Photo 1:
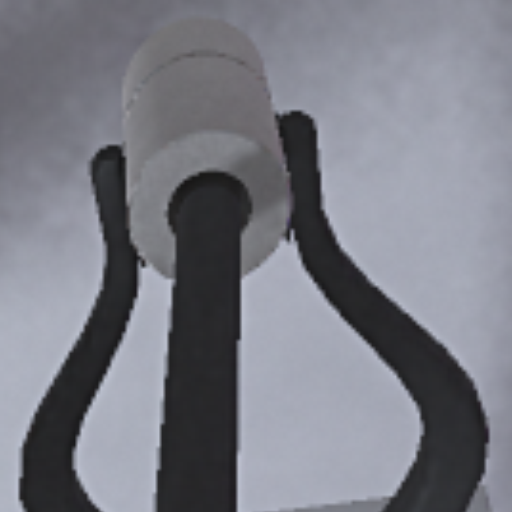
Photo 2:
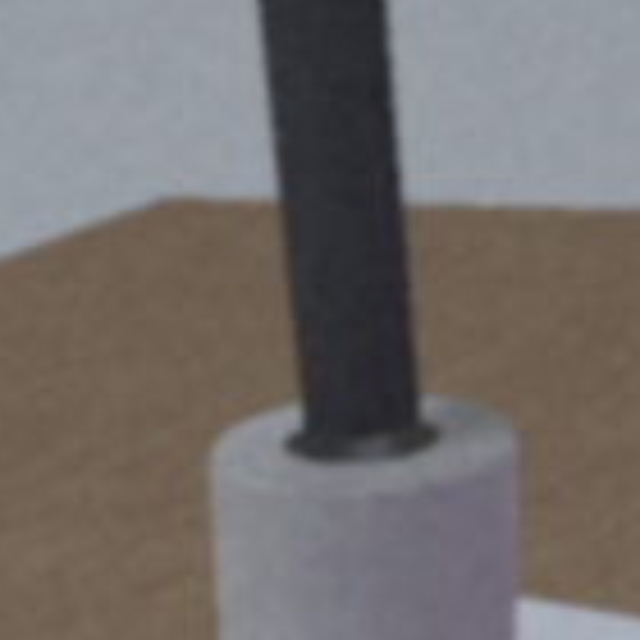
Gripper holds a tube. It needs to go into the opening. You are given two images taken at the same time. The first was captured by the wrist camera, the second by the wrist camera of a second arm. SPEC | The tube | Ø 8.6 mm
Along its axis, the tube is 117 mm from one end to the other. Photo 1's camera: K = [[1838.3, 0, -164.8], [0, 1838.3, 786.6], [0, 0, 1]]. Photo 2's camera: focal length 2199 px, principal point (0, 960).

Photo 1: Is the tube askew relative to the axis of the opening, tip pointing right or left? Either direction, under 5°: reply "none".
none
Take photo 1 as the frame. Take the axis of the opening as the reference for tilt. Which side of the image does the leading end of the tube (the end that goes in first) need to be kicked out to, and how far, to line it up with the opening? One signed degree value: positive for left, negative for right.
3.9°
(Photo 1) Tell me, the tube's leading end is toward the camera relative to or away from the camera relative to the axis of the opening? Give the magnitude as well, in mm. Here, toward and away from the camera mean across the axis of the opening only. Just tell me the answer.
0.1 mm away
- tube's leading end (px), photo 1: (210, 215)
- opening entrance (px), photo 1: (209, 211)
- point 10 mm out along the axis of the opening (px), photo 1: (212, 240)
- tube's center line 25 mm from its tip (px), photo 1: (206, 292)
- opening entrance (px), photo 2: (361, 439)
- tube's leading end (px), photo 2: (361, 422)
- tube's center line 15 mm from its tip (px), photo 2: (342, 213)
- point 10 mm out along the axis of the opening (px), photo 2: (358, 303)
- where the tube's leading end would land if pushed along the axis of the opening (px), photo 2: (362, 439)
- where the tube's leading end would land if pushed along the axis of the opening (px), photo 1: (209, 211)
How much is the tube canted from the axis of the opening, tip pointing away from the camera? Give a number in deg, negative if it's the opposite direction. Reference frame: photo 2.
-0.5
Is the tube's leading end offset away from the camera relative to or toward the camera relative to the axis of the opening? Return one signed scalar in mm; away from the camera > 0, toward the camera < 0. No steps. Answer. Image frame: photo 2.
-0.1
